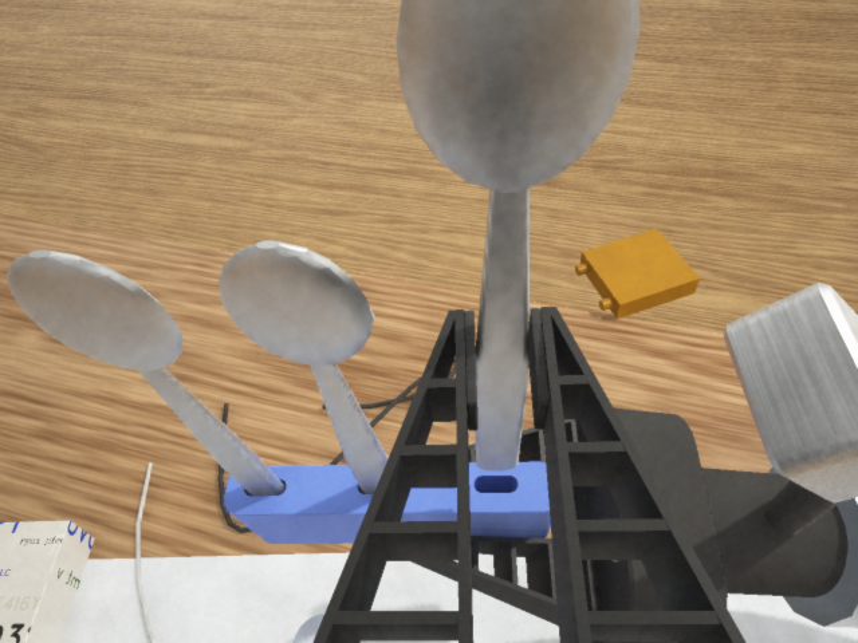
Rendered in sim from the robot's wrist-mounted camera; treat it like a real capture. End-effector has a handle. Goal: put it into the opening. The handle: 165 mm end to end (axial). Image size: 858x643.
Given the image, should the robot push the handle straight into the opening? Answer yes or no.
Yes. It's lined up and straight, so slide it straight in.

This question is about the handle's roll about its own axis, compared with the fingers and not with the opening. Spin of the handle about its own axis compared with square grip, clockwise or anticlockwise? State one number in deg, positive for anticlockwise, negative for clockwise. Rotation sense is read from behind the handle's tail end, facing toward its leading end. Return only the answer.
0
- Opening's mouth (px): (495, 484)
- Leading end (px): (496, 467)
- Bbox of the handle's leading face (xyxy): [484, 463, 509, 470]
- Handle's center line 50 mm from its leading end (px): (499, 399)
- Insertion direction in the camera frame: [0.07, 0.52, 0.85]
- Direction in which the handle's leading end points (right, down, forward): [0.07, 0.52, 0.85]
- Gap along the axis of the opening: 17.3 mm
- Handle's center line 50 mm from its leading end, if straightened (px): (499, 399)
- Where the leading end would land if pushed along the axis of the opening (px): (495, 484)
